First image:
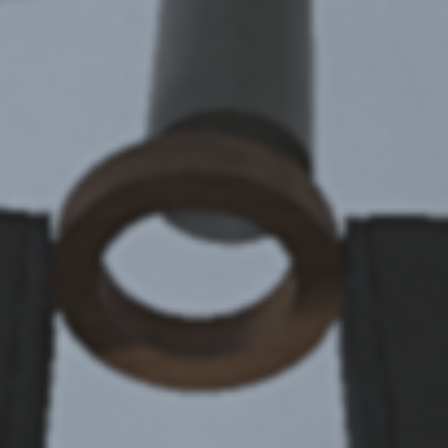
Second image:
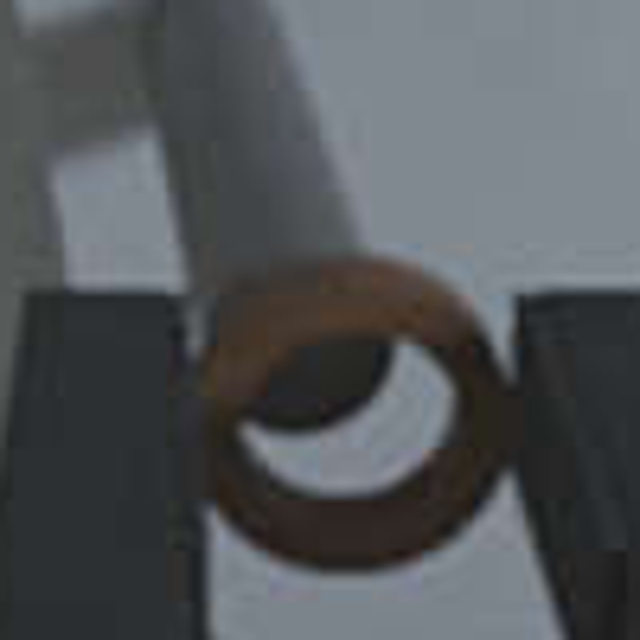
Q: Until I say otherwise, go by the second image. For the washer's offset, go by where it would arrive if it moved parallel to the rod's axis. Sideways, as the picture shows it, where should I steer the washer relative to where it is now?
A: Further left

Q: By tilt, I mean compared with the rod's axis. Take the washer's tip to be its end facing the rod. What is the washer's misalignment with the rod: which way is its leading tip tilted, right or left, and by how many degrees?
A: Right, 3 degrees

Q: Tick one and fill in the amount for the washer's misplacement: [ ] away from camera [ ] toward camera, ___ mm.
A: Away from camera, 0.6 mm
